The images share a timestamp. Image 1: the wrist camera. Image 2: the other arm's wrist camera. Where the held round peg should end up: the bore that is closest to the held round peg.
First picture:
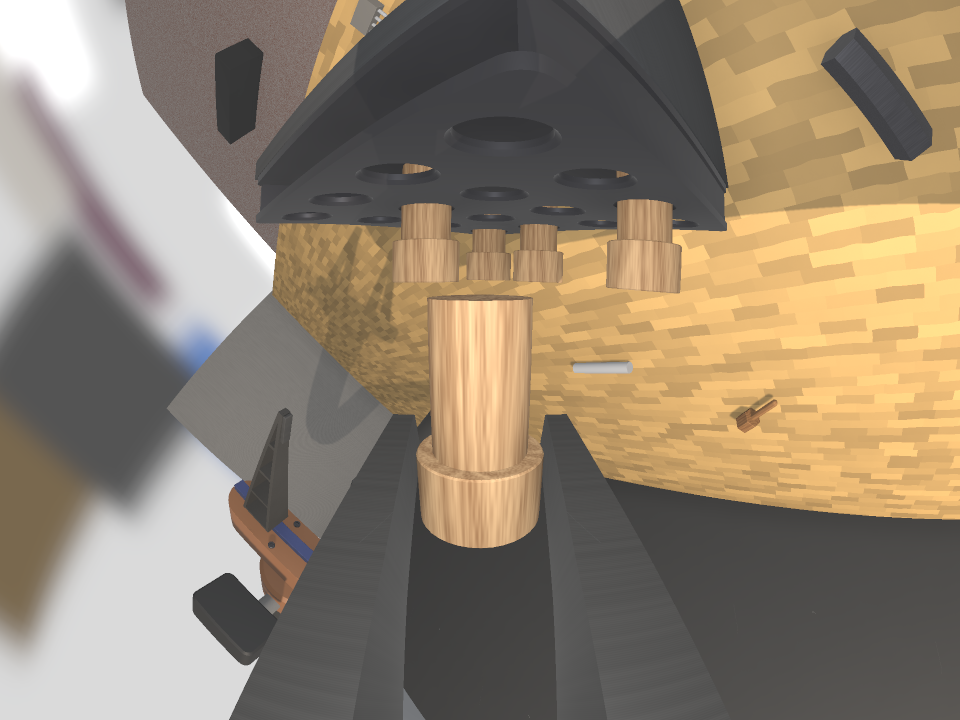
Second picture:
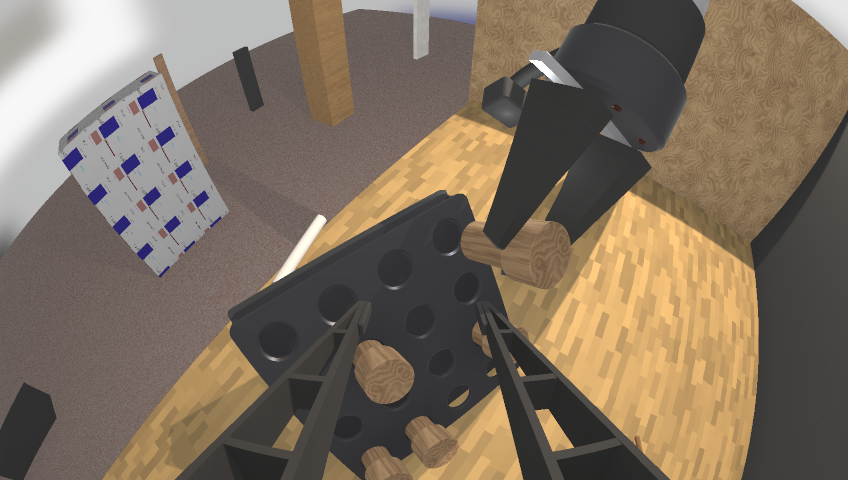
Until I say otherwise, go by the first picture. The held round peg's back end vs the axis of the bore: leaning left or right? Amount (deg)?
right, 1 deg
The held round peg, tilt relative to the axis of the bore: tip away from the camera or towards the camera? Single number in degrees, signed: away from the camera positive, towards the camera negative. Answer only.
0
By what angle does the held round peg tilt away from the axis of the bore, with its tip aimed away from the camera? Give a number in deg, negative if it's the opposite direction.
0
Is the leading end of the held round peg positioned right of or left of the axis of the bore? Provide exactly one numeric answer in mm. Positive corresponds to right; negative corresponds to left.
-5.6
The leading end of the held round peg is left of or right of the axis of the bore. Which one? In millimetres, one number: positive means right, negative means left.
-5.6
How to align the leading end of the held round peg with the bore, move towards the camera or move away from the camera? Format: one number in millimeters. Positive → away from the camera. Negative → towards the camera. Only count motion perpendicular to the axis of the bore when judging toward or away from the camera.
+0.9
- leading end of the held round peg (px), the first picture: x=479, y=297
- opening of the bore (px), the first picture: x=502, y=139
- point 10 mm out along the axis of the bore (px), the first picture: x=502, y=173
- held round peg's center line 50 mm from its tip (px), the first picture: x=479, y=468
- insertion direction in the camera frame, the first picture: [0.01, -0.98, -0.22]
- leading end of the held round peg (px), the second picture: x=476, y=240
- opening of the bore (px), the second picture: x=448, y=237
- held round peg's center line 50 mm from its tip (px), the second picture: x=530, y=251
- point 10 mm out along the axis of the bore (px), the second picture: x=455, y=238
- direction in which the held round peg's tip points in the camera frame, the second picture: [-0.49, -0.12, 0.86]
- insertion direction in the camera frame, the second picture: [-0.49, -0.12, 0.87]
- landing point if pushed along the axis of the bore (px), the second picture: x=443, y=234
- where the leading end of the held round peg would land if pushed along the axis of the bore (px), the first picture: x=482, y=137
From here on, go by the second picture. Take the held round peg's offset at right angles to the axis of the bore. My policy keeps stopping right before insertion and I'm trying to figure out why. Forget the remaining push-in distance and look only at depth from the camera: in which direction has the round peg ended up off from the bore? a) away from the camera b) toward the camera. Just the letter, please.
b
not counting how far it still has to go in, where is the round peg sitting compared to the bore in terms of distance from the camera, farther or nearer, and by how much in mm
nearer, 5.5 mm
